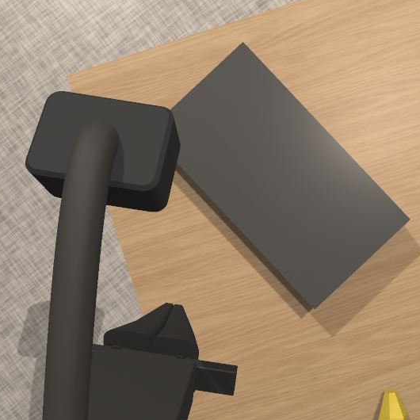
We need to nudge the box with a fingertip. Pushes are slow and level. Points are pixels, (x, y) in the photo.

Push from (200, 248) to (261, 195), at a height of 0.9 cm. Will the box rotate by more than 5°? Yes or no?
No
